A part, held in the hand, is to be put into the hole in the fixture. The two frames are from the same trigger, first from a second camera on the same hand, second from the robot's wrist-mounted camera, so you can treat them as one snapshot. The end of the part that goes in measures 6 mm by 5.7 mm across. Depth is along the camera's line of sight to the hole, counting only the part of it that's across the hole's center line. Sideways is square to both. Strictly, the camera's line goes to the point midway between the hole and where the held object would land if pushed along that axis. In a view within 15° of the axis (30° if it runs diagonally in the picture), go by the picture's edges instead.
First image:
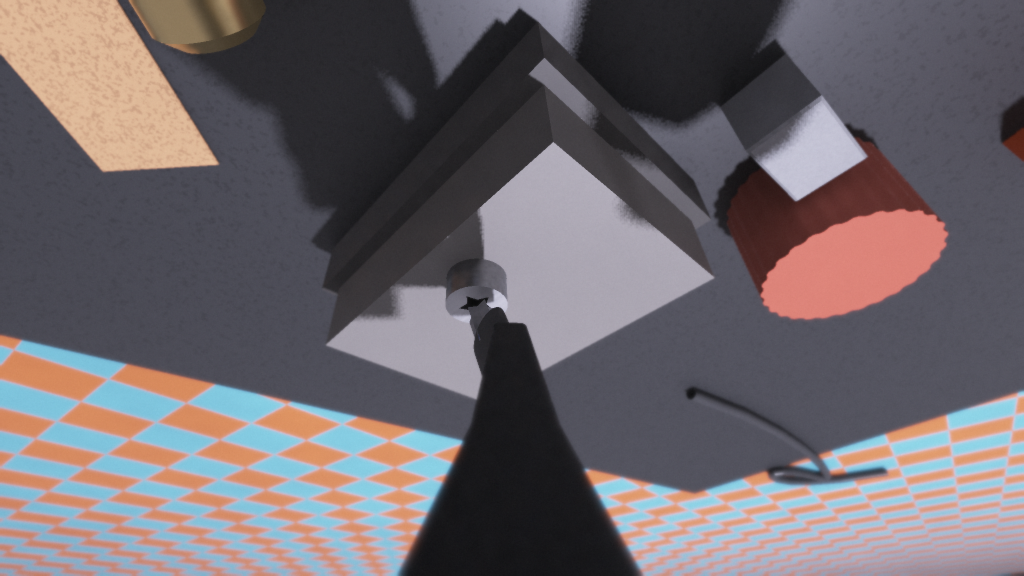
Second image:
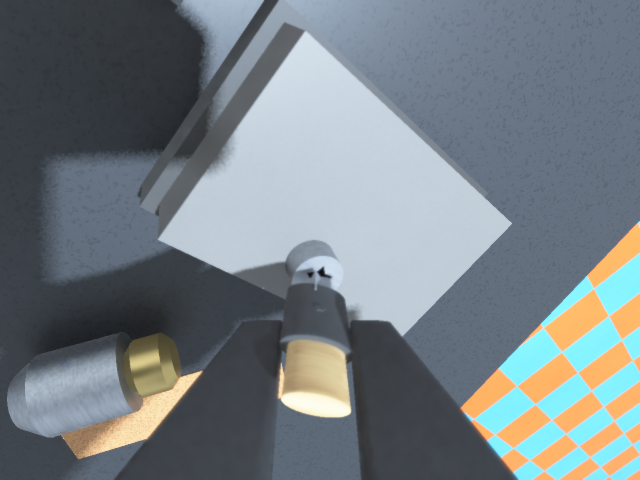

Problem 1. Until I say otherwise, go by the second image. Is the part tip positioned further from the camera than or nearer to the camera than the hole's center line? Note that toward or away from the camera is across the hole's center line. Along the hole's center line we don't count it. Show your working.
The second image: tip at (316, 282), hole at (318, 278)
The first image: tip at (480, 311), hole at (476, 305)
Let g be the gap along the axis, d the offset away from the second image's camera, and s the offset to the right in the second image
s ≈ -0.7 mm
In the second image it looks 0.6 mm out along the axis: 0.64 g + 0.77 d = 0.6
In the first image it looks 0.8 mm across the axis (right is positive): -0.93 d + 0.36 s = 0.8
Solving: g = 2.3 mm, d = -1.1 mm
Final answer: Nearer
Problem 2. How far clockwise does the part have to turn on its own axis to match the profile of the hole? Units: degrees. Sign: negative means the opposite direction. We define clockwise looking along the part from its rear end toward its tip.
+24
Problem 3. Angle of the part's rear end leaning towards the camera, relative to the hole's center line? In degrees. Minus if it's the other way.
+18
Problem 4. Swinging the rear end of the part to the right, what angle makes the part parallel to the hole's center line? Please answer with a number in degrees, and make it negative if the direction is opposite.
+10
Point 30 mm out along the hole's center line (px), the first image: (475, 450)
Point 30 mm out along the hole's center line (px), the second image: (364, 374)
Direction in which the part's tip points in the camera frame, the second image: [-0.01, -0.32, 0.95]
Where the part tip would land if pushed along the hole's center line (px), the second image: (313, 276)
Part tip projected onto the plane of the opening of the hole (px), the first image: (480, 302)
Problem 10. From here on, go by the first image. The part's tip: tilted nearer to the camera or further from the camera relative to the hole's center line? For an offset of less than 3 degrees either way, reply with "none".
Further
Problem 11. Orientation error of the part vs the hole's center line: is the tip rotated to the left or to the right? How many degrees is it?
13 degrees left
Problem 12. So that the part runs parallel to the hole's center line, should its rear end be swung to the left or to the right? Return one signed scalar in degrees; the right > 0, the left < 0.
-13
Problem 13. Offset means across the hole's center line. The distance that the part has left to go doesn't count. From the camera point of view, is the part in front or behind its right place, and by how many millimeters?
In front, 1.1 mm
